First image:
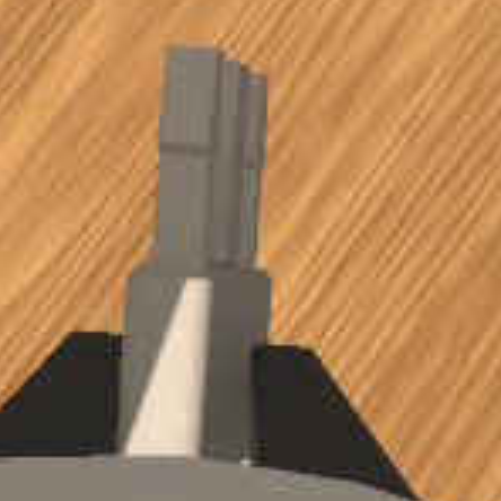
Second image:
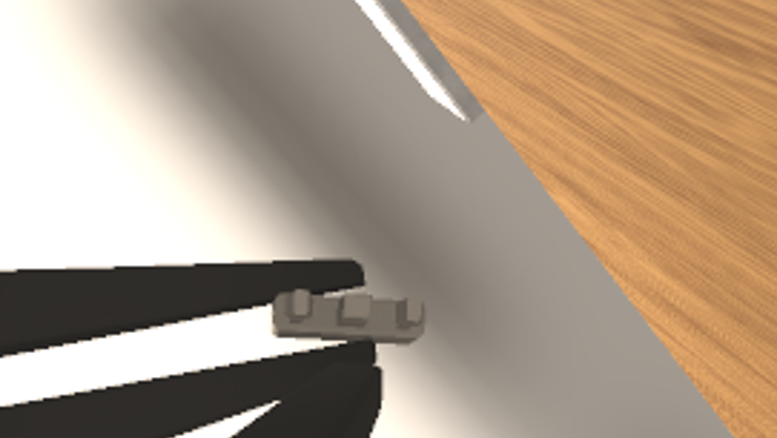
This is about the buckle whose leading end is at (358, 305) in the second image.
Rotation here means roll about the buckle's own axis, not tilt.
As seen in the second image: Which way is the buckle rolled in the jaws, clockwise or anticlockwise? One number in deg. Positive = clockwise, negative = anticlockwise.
12.7
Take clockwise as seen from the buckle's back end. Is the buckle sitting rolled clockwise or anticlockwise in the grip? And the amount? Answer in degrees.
anticlockwise, 12.7°
